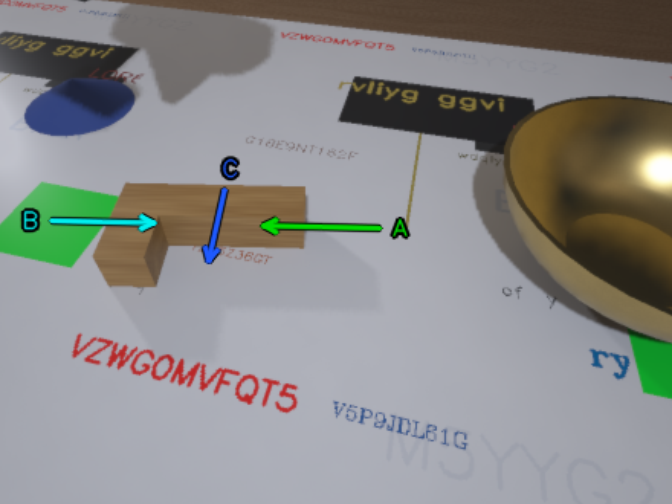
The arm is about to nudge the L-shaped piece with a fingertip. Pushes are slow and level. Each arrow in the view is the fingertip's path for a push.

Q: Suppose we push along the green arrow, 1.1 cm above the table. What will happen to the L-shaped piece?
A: It slides along with almost no turn.
